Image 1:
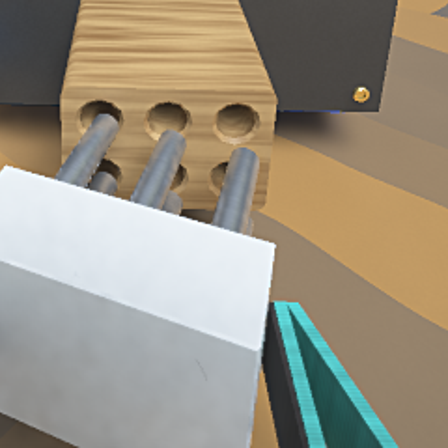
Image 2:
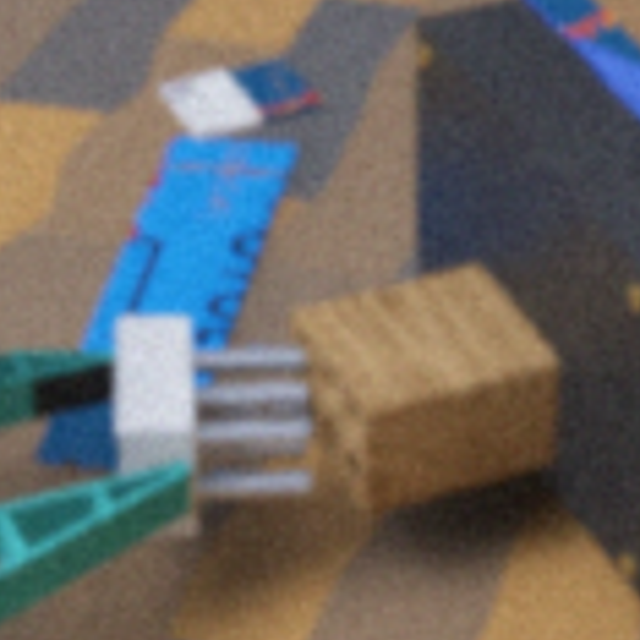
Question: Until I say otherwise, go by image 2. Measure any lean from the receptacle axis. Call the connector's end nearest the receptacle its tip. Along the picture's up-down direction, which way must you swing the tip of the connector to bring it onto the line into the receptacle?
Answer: Upward
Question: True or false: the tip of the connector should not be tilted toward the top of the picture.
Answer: False
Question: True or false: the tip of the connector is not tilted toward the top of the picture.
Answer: True
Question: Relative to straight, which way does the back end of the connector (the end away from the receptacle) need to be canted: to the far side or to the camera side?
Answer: Camera side
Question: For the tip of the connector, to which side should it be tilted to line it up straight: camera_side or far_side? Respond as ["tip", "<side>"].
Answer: ["tip", "far_side"]
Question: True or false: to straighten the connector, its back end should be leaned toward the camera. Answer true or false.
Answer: true
